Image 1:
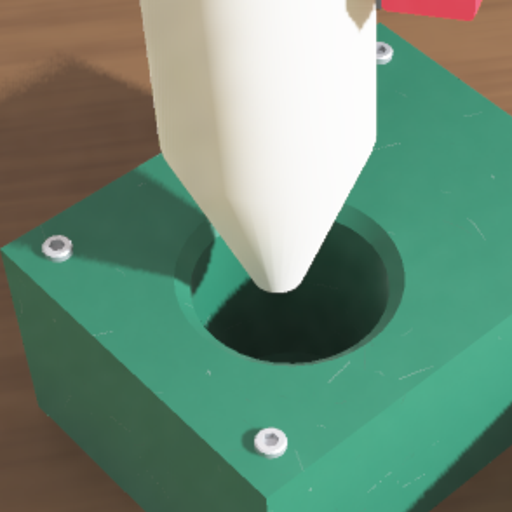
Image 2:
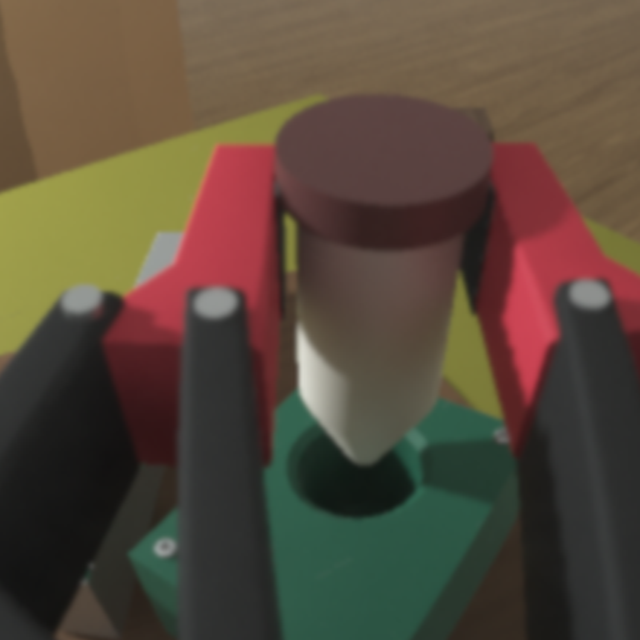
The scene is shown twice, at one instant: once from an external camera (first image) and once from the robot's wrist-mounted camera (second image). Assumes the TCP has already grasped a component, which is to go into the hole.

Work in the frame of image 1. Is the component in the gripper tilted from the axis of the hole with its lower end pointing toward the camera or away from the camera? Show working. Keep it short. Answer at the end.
If it were straight, the component would be seen about 41° from end-on
It's seen about 48° from end-on
Its back end leans 48 - 41 = 7° away from the camera, so its lower end points toward the camera
Final answer: toward
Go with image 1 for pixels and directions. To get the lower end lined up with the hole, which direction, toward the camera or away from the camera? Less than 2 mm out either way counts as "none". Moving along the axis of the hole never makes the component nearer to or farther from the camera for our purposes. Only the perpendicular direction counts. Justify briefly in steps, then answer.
Image 1: lower end at (278, 275), hole at (290, 275)
Image 2: lower end at (364, 452), hole at (359, 462)
Let g be the gap along the axis, d the offset away from image 1's camera, and s the offset to the right in image 1
s ≈ -1.6 mm
In image 1 it looks 0.0 mm out along the axis: 0.66 g + 0.75 d = 0.0
In image 2 it looks 2.3 mm out along the axis: 0.64 g - 0.74 d - 0.21 s = 2.3
Solving: g = 1.5 mm, d = -1.3 mm
Final answer: none
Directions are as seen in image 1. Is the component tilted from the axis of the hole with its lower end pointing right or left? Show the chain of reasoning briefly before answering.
Lower end at (278, 275)
30 mm back along its center line: (264, 86)
If it were straight, that would be at (273, 104)
The difference has a component of 8.2 px left
At about 8.57 px/mm, that's 8.2 / 8.57 = 1.0 mm
Its back end leans asin(1.0 / 30) = 2° that way, so its lower end points right
Final answer: right
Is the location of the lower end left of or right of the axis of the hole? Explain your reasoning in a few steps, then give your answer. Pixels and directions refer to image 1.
Lower end at (278, 275), hole at (290, 275)
Gap along the axis ≈ 1.5 mm
Pushed straight in, it lands at (278, 283)
Its miss has a component of 11.9 px left
Scale that way ≈ 7.51 px/mm
Offset = 11.9 / 7.51 = 1.6 mm
Final answer: left
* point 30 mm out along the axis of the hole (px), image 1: (286, 106)
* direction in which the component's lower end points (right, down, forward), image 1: [-0.01, 0.67, 0.74]
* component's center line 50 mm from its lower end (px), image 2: (376, 275)
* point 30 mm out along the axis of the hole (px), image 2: (354, 359)
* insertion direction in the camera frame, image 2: [0.06, 0.91, 0.42]
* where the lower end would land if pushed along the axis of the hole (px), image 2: (364, 456)
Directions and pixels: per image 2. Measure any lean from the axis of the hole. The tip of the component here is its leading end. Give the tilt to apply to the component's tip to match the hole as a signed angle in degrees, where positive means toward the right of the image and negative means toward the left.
+4°
